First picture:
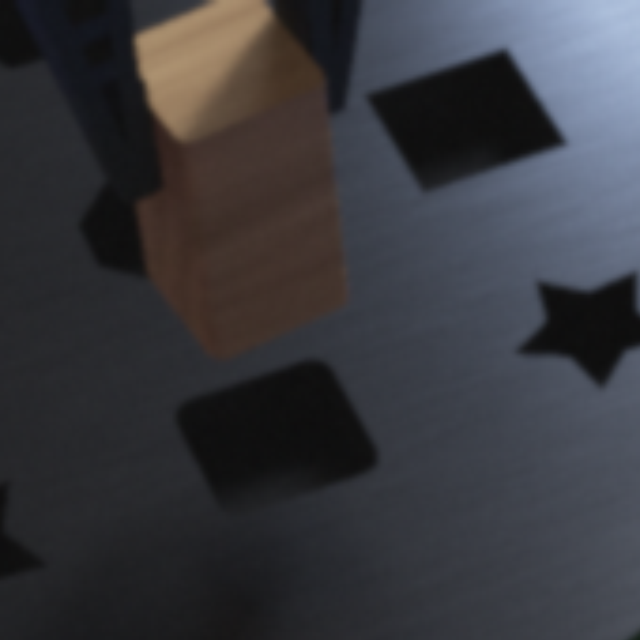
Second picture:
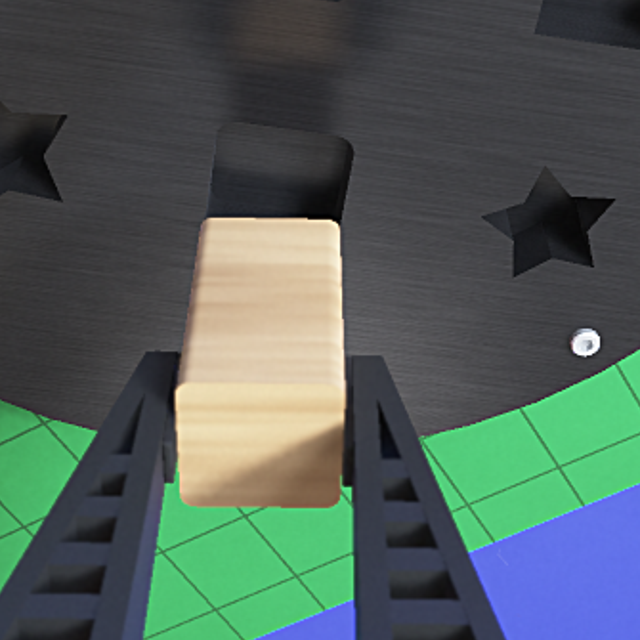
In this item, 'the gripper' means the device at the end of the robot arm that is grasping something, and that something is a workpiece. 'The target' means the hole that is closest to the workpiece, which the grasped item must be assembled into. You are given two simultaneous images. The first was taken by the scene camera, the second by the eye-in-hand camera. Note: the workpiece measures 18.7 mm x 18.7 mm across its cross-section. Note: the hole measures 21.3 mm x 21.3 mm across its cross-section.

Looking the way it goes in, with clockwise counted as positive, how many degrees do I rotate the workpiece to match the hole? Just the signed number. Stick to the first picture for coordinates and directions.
+8
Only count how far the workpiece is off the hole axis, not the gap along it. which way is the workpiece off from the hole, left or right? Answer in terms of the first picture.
left
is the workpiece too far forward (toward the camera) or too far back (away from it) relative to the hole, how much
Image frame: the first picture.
too far back, 0.9 mm
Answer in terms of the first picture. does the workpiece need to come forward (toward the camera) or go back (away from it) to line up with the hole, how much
forward, 0.9 mm
